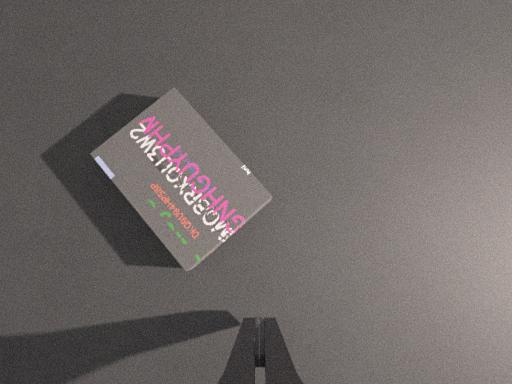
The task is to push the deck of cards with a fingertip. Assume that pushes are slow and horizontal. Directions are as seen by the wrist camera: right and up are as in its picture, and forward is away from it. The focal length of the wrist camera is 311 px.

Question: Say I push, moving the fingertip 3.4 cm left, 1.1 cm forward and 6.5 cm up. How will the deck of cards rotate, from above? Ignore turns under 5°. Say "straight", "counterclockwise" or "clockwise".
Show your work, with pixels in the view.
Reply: The push goes from (259, 322) to (199, 200).
In the view, it goes mostly up.
The center of mass is at (183, 177).
The push's line passes through the center of mass.
Pushing up, through the center of mass, slides it with almost no turn.
Answer: straight

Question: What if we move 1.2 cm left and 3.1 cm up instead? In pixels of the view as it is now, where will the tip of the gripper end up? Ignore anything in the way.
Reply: (237, 264)

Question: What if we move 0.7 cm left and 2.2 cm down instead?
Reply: (246, 364)

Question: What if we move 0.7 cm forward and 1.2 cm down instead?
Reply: (259, 338)

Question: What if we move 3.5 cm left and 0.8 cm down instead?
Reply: (193, 337)
